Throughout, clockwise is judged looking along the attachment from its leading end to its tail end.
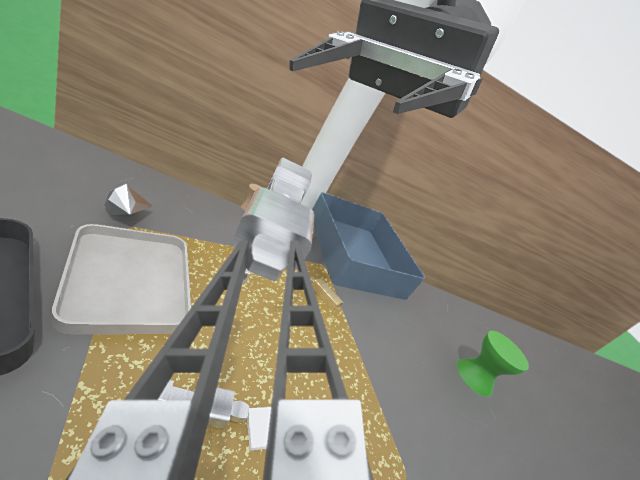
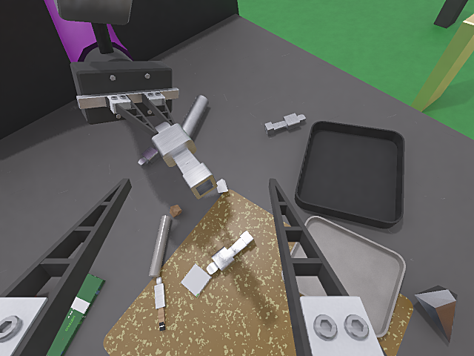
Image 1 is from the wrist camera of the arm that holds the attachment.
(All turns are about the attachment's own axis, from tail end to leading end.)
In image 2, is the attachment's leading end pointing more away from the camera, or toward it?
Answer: toward

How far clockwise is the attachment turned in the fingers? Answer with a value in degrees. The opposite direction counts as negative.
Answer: -26
